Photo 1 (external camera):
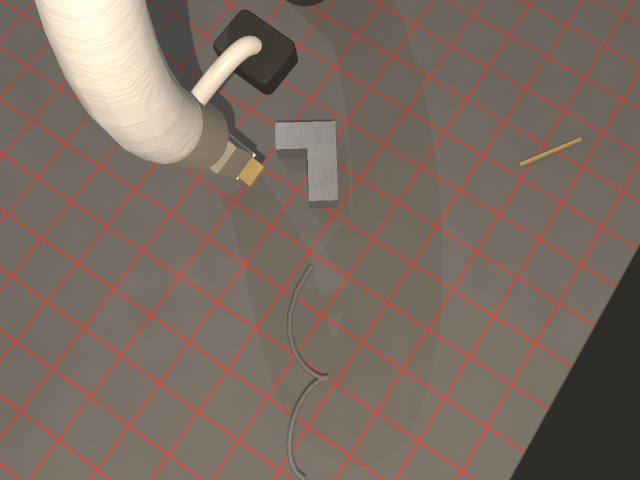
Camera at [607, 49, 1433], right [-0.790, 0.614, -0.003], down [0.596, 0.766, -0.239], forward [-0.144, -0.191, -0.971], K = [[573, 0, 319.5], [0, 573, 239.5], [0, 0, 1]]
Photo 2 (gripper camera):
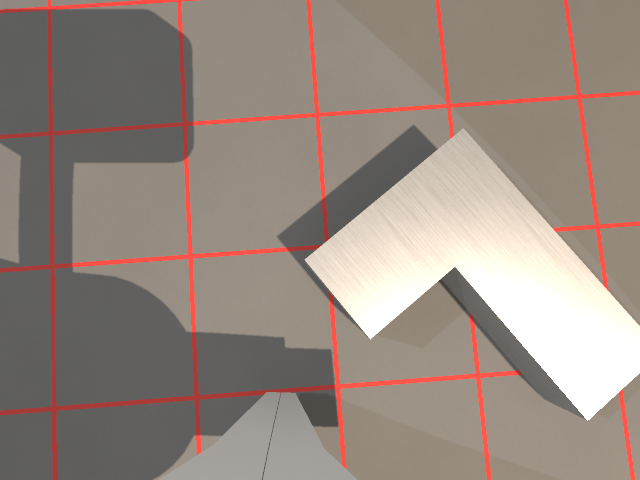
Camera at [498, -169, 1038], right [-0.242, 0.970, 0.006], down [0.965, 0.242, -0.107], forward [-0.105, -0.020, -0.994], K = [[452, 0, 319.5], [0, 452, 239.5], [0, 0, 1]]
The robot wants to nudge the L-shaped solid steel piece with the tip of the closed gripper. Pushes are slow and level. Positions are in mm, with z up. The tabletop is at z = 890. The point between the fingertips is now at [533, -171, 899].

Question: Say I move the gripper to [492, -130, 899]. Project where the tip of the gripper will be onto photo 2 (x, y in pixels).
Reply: [443, 301]

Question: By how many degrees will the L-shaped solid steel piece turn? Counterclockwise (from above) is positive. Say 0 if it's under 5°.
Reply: 0

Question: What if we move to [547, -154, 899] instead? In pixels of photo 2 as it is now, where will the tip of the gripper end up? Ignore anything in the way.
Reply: [325, 464]
